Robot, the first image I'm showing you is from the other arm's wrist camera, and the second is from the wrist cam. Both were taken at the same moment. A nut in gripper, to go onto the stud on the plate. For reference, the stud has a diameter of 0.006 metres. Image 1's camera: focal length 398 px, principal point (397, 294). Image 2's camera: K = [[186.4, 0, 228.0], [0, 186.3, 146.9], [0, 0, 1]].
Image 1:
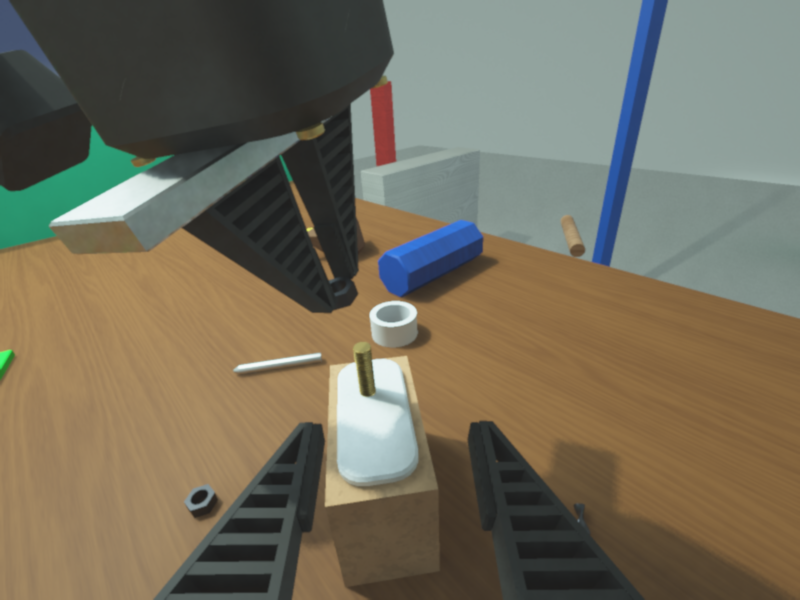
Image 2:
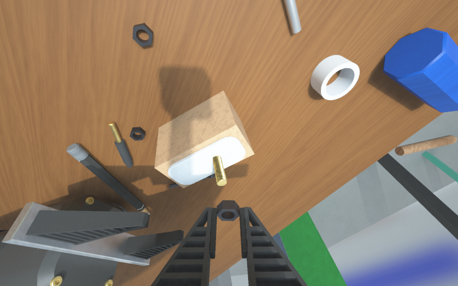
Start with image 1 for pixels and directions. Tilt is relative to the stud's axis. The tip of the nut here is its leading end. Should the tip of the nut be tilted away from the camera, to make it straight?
No
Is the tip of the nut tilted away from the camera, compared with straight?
Yes
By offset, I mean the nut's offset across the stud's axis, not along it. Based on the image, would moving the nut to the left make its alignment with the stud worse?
Yes
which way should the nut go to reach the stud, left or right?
right
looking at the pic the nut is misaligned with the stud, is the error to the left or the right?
to the left
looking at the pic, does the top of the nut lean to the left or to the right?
left
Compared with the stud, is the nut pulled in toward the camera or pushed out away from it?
Pushed out
